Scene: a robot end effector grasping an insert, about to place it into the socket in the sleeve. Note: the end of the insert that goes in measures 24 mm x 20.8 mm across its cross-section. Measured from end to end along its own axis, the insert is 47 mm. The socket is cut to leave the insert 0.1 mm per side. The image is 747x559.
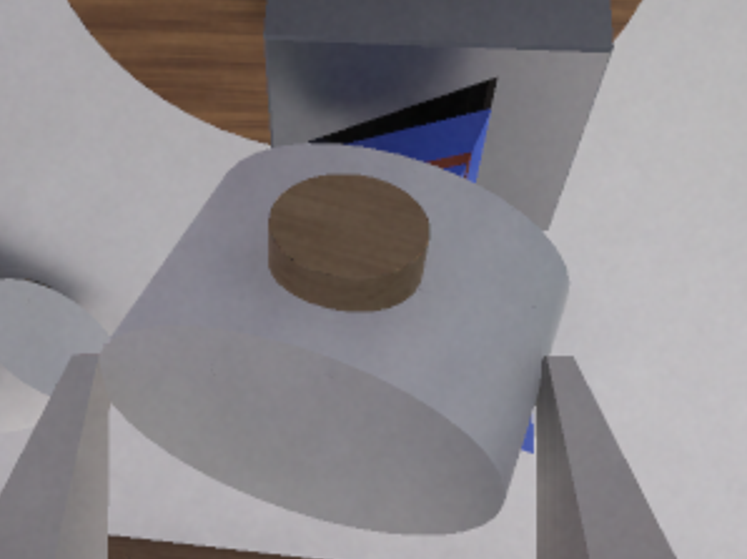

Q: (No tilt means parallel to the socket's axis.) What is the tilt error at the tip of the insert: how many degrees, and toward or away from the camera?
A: 18° away from the camera

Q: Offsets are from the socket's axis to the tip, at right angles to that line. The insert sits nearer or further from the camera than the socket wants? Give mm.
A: Nearer, 3.1 mm.

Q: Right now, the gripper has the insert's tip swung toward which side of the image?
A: Right

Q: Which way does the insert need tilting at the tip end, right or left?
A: Left

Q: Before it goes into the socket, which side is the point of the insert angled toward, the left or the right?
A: It's angled toward the right.
